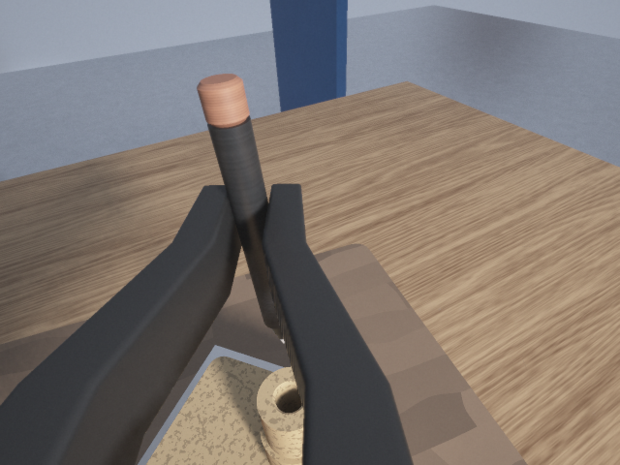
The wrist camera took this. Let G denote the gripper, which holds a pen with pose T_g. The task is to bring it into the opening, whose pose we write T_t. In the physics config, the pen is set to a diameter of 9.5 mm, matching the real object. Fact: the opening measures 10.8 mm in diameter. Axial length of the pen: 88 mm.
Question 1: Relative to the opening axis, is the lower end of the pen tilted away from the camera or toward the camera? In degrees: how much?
Toward, 3°
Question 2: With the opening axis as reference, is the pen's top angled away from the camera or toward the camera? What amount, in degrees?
Away, 3°
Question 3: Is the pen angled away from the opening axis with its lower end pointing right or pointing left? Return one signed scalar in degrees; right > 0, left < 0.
3
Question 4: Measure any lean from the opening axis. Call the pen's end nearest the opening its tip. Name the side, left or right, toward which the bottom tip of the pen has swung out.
right
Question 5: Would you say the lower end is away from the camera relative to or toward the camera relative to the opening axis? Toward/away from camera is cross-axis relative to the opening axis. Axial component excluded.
Away
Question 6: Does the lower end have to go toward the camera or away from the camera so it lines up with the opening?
Toward
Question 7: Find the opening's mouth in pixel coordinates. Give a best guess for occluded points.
(289, 397)
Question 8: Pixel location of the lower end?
(283, 342)
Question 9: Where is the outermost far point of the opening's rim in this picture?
(287, 383)
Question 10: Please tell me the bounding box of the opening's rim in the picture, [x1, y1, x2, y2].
[275, 383, 304, 411]
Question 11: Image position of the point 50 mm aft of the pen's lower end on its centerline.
(255, 227)
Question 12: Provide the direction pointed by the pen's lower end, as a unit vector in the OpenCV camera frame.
[0.10, 0.78, 0.61]
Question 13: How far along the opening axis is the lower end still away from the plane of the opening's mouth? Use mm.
23 mm
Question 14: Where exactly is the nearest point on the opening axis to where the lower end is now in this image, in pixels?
(283, 364)
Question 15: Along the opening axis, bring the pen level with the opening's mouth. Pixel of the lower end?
(289, 375)
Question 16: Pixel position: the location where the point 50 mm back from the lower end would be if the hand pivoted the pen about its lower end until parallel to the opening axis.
(266, 232)
